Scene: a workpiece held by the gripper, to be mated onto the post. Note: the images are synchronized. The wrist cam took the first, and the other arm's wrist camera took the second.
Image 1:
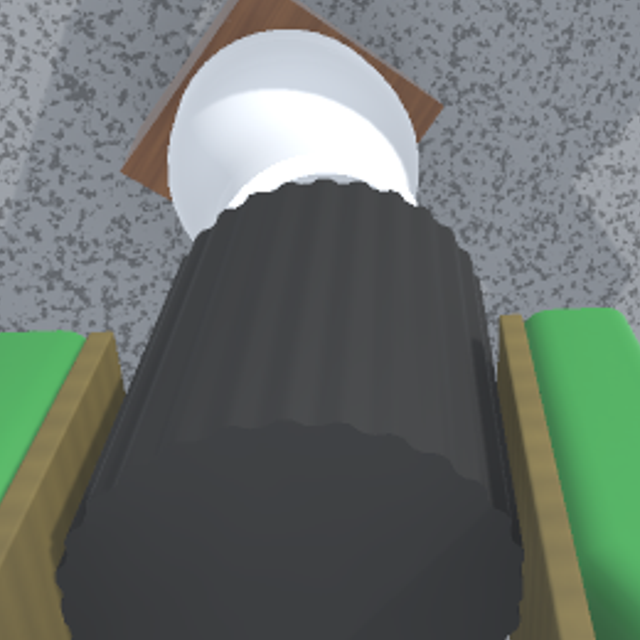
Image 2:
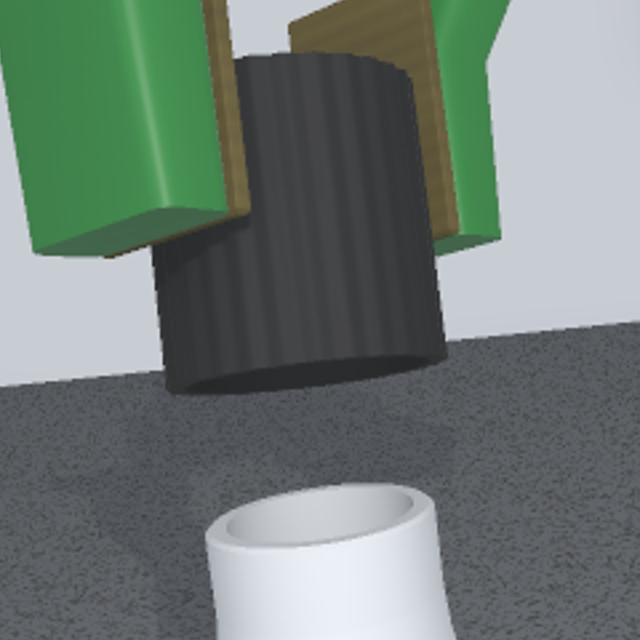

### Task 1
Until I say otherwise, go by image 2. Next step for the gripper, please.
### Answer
Swing the workpiece's rear end 14.9 deg toward the viewer, pivoting on its leading end. Move the workpiece 0.7 mm to the left and 0.7 mm toward the viewer. Then guide it straight on.
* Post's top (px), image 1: [323, 259]
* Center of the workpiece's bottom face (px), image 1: [330, 315]
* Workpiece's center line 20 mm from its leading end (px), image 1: [313, 466]
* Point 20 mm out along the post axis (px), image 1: [345, 333]
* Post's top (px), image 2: [320, 513]
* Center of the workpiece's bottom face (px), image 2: [309, 375]
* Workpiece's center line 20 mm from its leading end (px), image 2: [288, 199]
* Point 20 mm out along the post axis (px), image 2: [298, 337]
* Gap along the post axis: 15.5 mm
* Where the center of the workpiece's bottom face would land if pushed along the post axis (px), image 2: [326, 511]
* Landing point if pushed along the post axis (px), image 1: [315, 259]
